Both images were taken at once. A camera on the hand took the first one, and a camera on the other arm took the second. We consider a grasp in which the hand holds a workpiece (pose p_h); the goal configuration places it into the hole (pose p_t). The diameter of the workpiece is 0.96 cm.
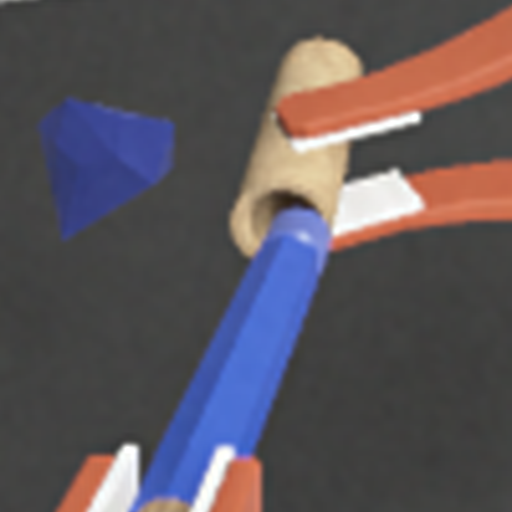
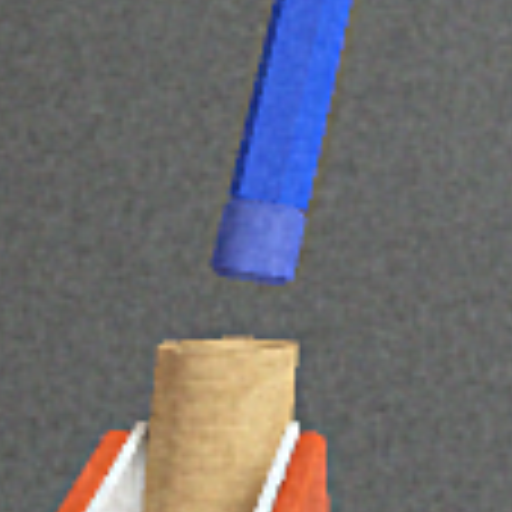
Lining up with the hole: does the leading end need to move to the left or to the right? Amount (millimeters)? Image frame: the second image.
left, 1.9 mm

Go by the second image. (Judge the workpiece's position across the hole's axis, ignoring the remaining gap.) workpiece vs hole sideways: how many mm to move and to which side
1.9 mm, left

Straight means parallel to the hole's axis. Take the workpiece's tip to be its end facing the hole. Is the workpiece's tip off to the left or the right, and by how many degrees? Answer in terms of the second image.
The left, 8.8°

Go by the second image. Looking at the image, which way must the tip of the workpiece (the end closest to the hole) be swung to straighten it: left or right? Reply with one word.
right

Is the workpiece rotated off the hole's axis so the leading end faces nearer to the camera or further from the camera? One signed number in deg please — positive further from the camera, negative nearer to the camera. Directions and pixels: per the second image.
-1.1

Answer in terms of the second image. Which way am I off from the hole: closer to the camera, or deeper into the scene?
Closer to the camera.
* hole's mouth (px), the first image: (282, 225)
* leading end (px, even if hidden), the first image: (300, 235)
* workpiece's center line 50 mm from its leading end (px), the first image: (209, 444)
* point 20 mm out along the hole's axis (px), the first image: (261, 308)
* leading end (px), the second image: (249, 280)
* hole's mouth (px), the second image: (228, 344)
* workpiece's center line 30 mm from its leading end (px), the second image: (306, 27)
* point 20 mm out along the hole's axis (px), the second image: (241, 168)
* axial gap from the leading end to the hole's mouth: 7.2 mm
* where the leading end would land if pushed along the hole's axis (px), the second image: (245, 348)
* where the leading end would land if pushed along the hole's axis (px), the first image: (307, 207)

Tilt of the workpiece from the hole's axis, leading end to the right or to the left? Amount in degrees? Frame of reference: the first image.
right, 5.4 degrees
